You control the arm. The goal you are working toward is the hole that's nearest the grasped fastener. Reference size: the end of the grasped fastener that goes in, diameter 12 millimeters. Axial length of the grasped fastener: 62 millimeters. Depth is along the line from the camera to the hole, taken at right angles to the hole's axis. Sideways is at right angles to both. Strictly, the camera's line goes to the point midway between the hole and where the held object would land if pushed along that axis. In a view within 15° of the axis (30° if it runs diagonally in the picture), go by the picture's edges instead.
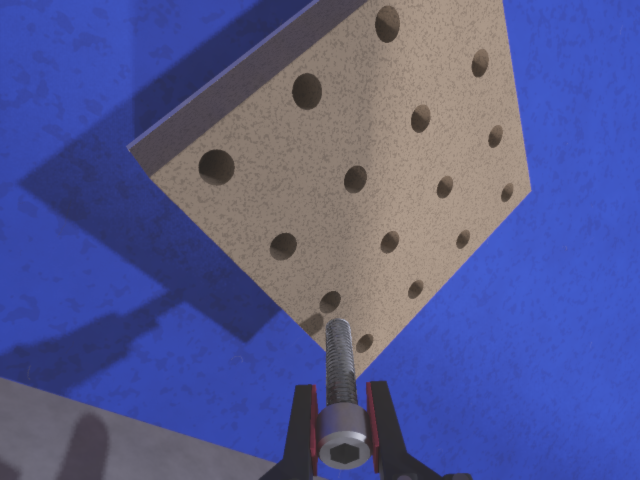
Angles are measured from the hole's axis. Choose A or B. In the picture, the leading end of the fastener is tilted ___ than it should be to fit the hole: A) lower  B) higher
B
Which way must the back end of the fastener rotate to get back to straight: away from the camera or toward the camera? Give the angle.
Away from the camera, 19°
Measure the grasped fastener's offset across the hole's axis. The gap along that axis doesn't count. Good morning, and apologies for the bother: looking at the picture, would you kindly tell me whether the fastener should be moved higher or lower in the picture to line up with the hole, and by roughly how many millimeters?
Higher, by 6 mm
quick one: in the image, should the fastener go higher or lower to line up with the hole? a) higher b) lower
a
